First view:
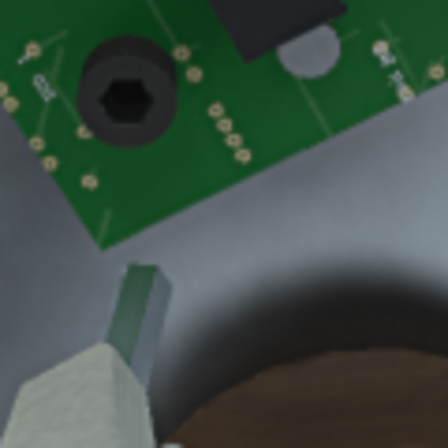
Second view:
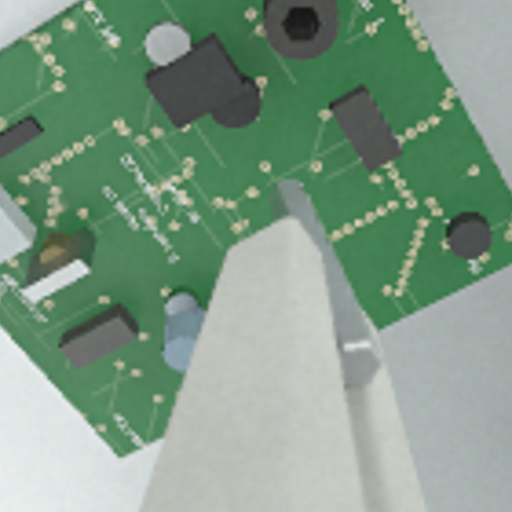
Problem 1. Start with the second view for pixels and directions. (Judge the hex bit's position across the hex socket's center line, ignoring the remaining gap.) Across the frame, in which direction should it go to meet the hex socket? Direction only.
right
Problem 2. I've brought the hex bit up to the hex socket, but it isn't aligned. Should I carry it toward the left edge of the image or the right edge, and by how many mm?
The right edge, 3 mm
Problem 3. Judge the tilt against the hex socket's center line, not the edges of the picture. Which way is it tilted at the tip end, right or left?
left
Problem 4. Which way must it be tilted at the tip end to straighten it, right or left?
right
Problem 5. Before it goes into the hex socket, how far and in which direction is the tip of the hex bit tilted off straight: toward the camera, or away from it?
6° away from the camera
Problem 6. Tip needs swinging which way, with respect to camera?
Toward the camera.
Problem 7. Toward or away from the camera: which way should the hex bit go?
Toward the camera
